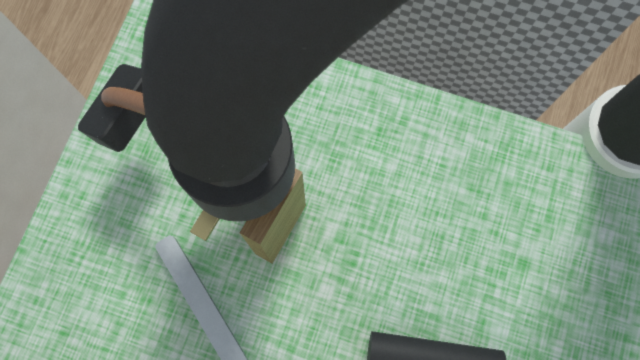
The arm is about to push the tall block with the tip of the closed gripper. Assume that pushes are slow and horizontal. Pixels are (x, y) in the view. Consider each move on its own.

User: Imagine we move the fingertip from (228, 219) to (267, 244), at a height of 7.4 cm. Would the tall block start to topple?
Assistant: Yes

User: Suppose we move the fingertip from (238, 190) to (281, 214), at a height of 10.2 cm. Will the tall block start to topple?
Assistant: Yes.
